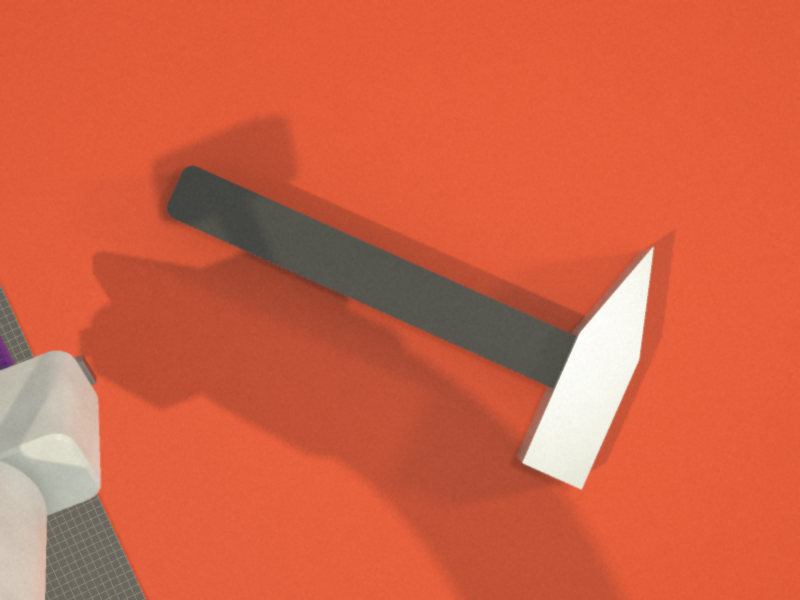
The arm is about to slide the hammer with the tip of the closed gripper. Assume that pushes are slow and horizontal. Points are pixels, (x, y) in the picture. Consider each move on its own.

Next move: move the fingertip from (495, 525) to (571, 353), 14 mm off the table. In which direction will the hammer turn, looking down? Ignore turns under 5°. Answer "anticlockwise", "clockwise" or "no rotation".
no rotation

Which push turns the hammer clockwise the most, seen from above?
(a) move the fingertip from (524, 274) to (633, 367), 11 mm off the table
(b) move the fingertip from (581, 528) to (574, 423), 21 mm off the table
(a)

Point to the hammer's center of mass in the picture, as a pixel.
(565, 371)
